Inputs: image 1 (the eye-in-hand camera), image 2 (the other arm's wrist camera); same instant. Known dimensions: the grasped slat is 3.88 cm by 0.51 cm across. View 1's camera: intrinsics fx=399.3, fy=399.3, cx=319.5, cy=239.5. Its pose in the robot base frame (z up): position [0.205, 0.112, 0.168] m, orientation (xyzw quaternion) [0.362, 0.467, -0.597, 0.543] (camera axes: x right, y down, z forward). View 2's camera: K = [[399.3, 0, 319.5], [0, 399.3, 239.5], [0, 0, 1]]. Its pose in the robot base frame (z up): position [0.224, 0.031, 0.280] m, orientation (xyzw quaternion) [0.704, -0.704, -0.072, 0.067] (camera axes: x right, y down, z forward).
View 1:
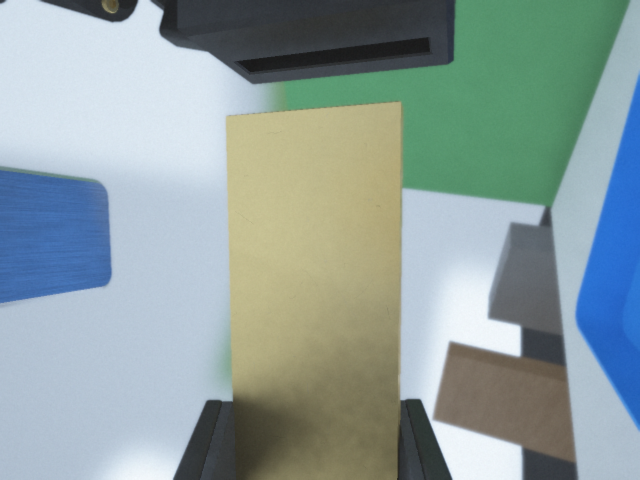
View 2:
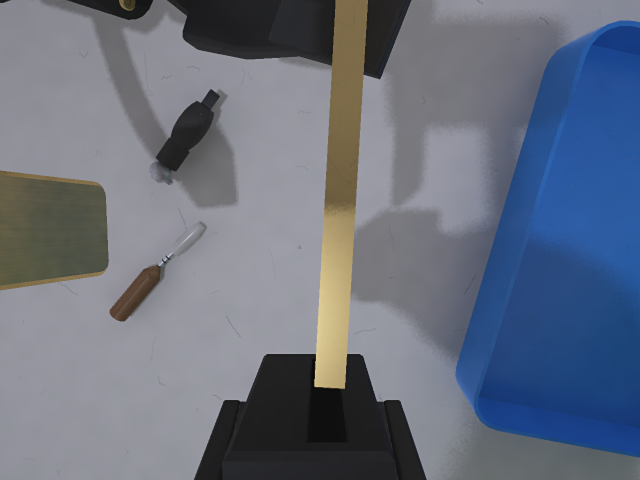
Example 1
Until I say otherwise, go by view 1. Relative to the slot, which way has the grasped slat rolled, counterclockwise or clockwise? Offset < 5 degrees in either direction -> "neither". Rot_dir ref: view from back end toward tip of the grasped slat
neither
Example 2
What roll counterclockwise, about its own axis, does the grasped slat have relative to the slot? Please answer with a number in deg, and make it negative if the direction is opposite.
-1
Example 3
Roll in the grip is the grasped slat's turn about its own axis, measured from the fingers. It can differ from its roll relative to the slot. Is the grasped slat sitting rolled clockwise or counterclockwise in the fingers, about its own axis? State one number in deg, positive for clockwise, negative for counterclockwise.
-17
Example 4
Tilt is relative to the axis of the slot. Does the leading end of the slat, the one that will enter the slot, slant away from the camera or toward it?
toward
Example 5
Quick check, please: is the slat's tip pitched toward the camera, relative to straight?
Yes
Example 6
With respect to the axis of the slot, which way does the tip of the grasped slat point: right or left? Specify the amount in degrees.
left, 2 degrees
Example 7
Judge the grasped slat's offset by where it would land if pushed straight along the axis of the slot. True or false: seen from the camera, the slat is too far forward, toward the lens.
False
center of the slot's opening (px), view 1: (329, 58)
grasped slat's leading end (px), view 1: (310, 111)
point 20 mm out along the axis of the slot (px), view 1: (326, 153)
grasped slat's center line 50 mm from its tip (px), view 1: (312, 337)
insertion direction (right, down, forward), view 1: [0.02, -1.00, -0.03]
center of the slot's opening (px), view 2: (325, 390)
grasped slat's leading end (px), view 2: (329, 350)
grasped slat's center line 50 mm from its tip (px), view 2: (342, 114)
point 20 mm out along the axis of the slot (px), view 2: (325, 303)
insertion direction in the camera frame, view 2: [0.00, 1.00, 0.06]
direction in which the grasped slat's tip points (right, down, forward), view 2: [-0.05, 1.00, 0.05]
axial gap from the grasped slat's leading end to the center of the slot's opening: 1.06 cm
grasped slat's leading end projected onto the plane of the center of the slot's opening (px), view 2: (329, 398)
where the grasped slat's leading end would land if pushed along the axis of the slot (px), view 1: (311, 61)
